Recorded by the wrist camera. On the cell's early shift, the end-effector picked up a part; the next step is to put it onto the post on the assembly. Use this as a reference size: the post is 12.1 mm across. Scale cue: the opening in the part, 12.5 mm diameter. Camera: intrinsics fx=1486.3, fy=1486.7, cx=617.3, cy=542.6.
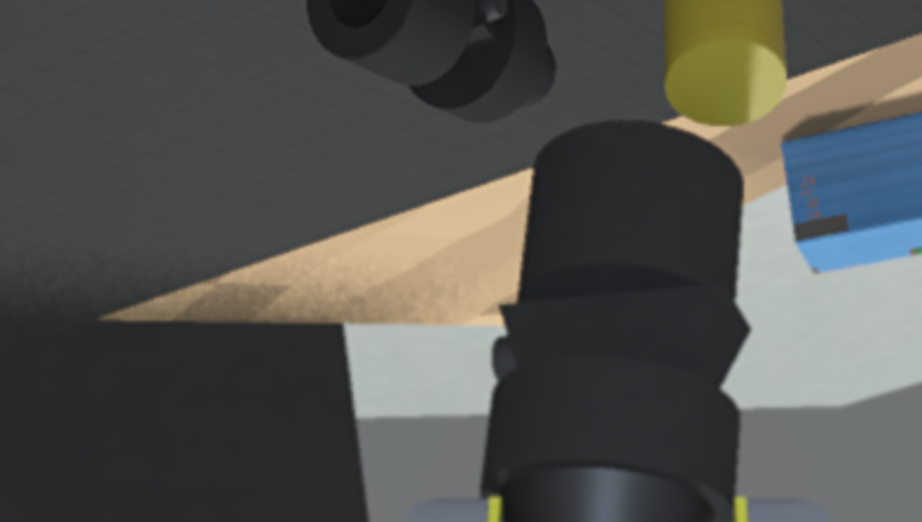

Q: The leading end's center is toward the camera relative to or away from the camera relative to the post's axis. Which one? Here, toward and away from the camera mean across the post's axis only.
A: Away

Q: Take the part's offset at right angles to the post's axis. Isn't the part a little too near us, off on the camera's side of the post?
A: No

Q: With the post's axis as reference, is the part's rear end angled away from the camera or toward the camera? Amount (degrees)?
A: Away, 7.8 deg

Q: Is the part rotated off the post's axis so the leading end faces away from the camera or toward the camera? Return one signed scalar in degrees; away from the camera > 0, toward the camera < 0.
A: -7.8

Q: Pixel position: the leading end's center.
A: [638, 180]

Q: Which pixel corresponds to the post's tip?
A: [725, 84]

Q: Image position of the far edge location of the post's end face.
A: [725, 126]

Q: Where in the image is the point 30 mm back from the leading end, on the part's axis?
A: [612, 441]

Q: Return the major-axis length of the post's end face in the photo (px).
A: 122 px

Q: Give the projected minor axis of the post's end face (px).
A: 86 px

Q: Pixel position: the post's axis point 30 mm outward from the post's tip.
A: [736, 337]

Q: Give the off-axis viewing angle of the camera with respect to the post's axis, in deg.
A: 46.9 deg

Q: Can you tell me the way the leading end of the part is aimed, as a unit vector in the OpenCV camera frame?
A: [0.09, -0.95, 0.31]

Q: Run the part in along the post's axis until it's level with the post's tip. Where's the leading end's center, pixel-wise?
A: [638, 165]

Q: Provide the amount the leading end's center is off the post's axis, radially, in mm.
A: 14.8 mm
